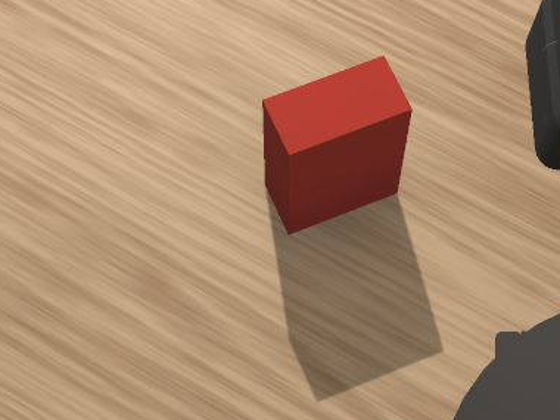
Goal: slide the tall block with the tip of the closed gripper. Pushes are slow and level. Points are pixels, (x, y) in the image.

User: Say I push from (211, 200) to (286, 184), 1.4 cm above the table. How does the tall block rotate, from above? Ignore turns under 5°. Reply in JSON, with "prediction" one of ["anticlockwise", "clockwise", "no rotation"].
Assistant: {"prediction": "no rotation"}
